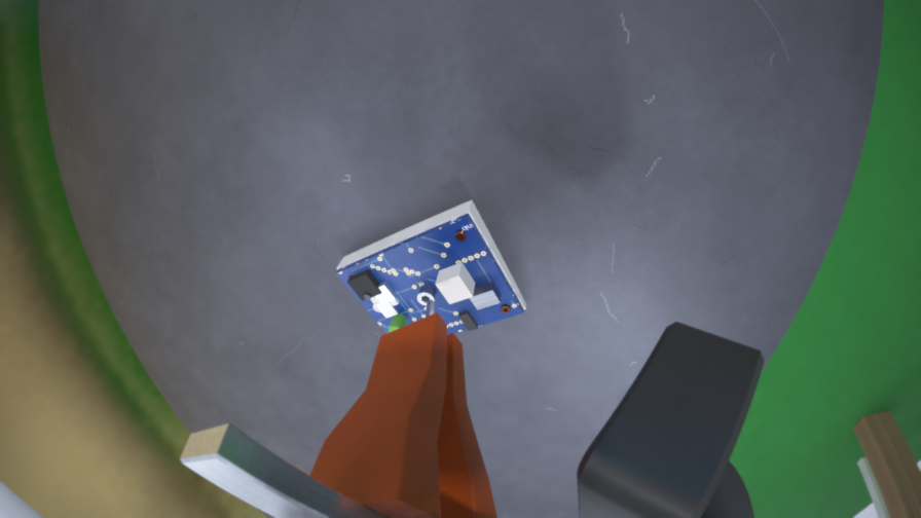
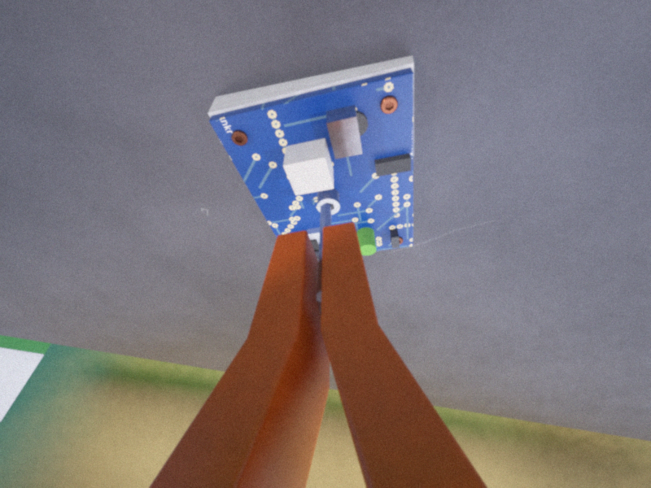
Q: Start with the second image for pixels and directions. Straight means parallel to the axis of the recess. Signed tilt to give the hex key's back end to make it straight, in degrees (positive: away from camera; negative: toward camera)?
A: +9°

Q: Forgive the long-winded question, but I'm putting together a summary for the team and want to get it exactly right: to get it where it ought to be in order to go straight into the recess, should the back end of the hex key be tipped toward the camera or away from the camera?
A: Away

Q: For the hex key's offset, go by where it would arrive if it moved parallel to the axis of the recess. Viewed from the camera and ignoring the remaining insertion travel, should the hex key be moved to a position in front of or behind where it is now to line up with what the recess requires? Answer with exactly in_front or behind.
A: behind

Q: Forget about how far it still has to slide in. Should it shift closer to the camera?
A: No

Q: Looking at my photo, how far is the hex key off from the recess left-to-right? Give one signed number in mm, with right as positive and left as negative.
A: -0.7 mm
